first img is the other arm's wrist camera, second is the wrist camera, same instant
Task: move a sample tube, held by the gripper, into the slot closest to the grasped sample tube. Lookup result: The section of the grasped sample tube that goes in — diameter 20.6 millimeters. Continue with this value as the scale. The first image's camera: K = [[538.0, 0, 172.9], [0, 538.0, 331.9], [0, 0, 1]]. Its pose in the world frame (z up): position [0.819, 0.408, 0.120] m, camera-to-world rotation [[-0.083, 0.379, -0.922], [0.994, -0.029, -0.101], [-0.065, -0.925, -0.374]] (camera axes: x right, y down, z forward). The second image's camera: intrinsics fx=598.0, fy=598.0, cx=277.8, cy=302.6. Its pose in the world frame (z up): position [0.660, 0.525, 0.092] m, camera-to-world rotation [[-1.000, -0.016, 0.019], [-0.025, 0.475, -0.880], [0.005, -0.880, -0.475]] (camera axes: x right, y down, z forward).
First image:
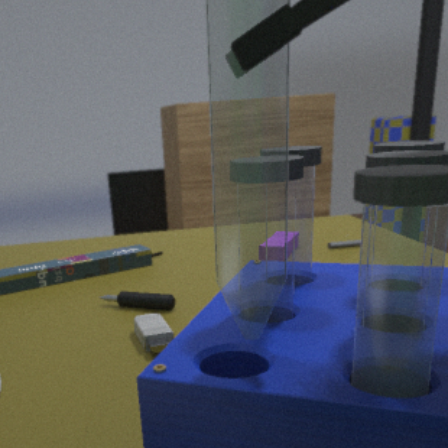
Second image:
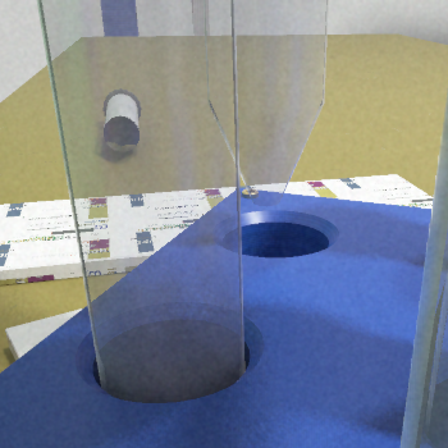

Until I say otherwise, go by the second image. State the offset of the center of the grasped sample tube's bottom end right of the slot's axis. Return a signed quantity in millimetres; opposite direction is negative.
-1.8

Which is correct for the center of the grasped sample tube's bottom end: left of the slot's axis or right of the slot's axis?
Left

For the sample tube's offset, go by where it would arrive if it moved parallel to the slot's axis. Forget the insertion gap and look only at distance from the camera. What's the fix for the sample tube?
Move it away from the camera.

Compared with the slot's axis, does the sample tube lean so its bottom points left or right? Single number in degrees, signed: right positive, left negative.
0

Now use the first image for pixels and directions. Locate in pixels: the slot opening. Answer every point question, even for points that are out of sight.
(234, 359)

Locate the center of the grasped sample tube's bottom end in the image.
(251, 336)

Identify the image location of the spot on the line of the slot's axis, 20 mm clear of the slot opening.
(232, 299)

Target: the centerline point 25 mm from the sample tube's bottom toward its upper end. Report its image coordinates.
(250, 257)

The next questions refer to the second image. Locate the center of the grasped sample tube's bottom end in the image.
(266, 201)

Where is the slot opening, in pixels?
(275, 231)

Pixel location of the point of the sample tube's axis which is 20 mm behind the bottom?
(266, 92)

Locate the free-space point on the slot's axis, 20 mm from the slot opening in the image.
(275, 133)

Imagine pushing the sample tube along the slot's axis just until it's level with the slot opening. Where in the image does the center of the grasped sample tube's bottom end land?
(266, 242)

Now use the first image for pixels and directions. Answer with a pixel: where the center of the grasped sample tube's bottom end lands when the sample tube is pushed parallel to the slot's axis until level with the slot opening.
(251, 361)
